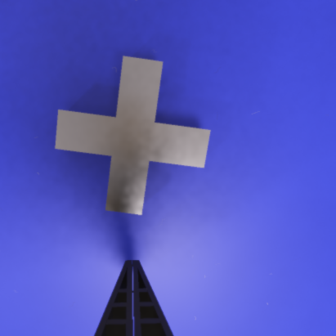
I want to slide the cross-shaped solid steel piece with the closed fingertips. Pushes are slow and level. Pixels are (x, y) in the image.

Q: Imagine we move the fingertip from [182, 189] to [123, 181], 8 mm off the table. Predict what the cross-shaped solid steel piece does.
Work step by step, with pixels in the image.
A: In the image, it goes mostly left.
The center of mass is at [132, 139].
The push's line passes below the center of mass.
Pushing left, below the center of mass, turns it clockwise.
Answer: It slides, and turns clockwise by about 20° (seen from above).
